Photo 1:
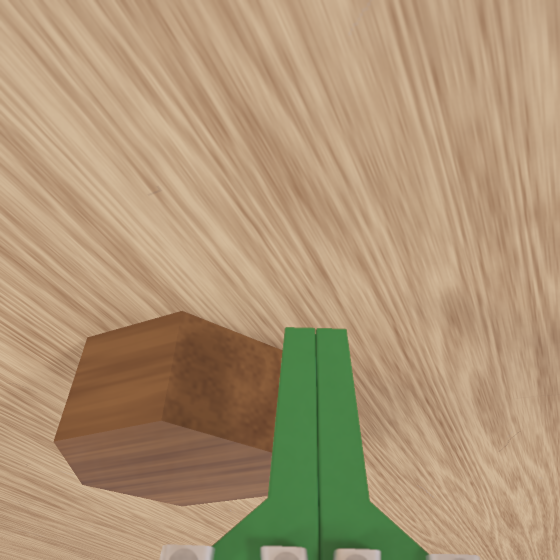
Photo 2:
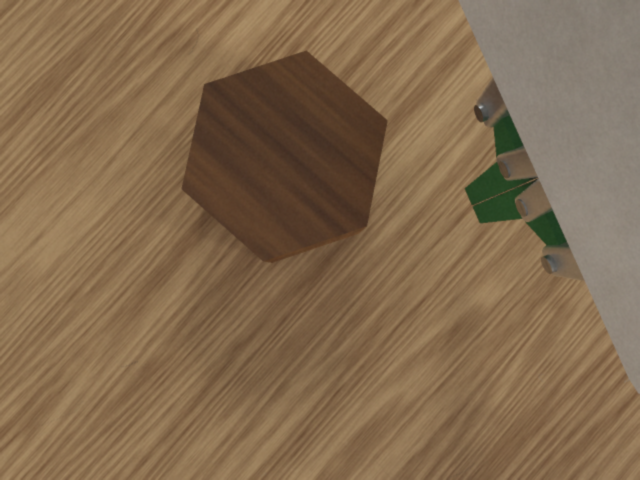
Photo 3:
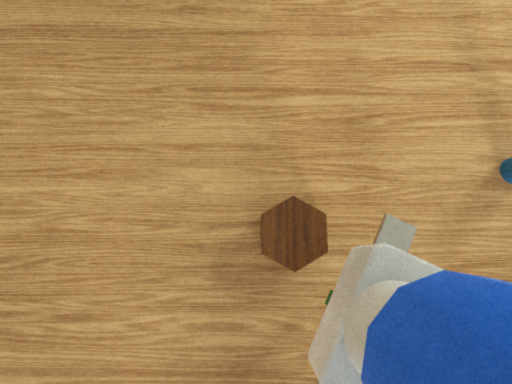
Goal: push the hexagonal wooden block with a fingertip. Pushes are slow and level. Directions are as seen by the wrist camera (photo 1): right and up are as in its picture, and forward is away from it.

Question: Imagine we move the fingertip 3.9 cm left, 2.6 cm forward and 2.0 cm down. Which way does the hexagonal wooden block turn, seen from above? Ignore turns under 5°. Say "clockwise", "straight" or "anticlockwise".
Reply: anticlockwise

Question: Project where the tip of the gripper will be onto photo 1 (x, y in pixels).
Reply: (160, 404)

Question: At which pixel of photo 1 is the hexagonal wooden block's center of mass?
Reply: (181, 418)

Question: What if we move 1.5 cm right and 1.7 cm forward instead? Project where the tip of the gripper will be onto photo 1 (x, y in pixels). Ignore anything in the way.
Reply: (369, 332)

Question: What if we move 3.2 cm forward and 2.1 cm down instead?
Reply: (306, 404)
